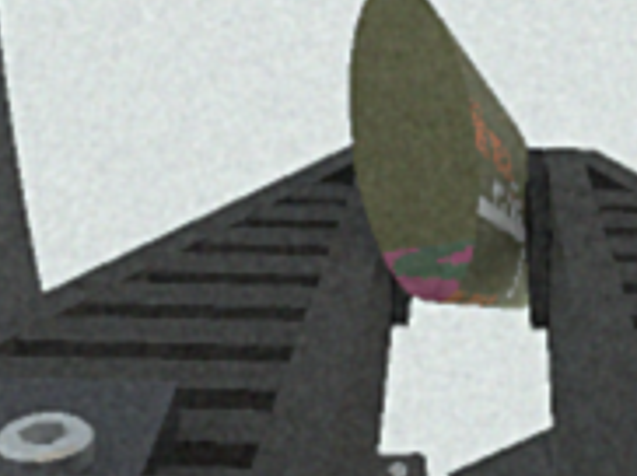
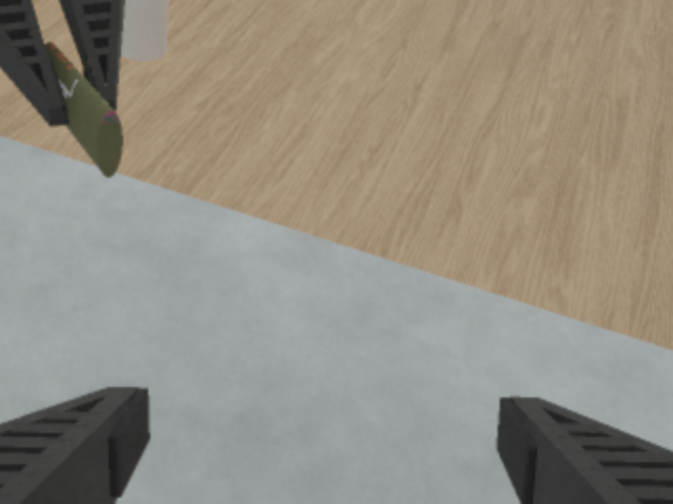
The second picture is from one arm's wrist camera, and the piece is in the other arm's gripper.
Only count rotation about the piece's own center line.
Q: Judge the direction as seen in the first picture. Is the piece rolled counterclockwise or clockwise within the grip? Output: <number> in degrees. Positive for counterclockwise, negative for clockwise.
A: 10

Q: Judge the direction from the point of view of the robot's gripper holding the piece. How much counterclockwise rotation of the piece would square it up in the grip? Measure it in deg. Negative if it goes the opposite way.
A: -10

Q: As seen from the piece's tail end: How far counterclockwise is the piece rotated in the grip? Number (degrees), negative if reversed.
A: 10
